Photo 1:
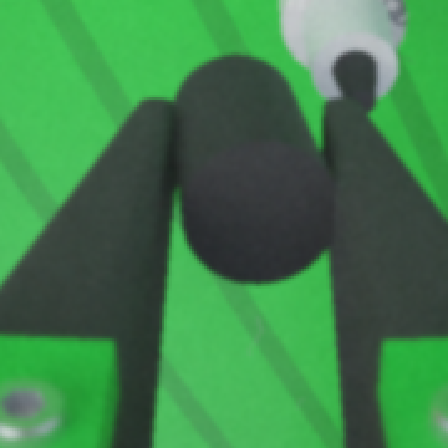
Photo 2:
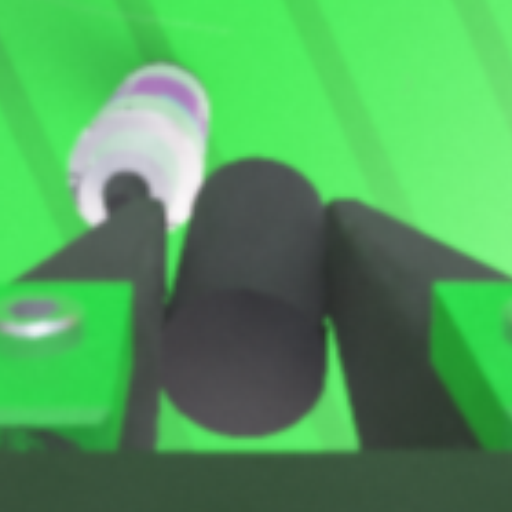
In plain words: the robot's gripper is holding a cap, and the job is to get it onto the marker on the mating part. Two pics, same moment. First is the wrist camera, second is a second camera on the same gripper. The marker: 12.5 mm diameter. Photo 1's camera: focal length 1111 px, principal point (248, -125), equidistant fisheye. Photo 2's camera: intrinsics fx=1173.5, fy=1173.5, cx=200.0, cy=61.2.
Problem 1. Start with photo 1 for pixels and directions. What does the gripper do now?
Swing the cap's rear end 6 deg left and 13 deg away from the camera, pivoting on its leading end. Shift the cap 15.6 mm right and 2.2 mm away from the camera. Then guide it straight on.
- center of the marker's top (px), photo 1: (361, 103)
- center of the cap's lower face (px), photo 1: (234, 113)
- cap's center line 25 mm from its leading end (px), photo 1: (255, 196)
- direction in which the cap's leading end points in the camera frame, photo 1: [-0.10, -0.12, 0.99]
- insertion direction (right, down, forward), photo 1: [-0.02, -0.35, 0.94]
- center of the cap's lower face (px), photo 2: (258, 218)
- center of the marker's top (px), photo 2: (120, 209)
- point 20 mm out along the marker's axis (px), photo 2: (102, 253)
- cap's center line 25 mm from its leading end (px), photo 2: (244, 337)
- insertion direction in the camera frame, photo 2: [0.02, -0.09, 1.00]
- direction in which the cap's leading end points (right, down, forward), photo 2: [0.10, -0.31, 0.94]
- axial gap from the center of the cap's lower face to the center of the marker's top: 2.5 mm
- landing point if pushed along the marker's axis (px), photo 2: (257, 213)
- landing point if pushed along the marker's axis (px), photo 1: (234, 103)
